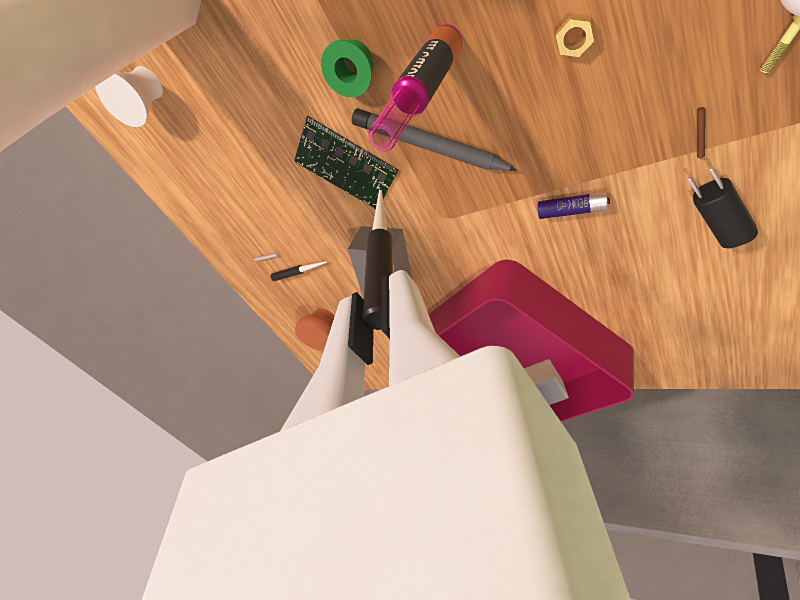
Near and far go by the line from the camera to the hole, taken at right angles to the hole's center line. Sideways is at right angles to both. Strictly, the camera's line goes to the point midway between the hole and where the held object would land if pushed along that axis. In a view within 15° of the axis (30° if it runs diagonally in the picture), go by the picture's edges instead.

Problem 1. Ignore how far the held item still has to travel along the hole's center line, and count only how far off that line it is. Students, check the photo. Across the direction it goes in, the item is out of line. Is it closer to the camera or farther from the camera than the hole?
Farther

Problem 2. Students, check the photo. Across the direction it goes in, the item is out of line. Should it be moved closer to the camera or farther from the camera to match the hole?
Closer

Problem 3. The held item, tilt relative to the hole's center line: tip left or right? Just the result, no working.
Left

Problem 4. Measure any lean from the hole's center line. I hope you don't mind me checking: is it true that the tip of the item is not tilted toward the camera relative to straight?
Yes
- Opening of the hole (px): (381, 138)
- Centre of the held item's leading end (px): (380, 191)
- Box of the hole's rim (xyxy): [372, 129, 390, 147]
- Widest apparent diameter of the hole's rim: 20 px
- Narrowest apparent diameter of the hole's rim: 17 px
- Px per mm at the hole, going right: 2.1
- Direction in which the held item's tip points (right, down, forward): [0.00, -0.66, 0.75]
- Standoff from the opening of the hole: 23 mm
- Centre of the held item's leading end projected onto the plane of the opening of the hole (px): (395, 165)
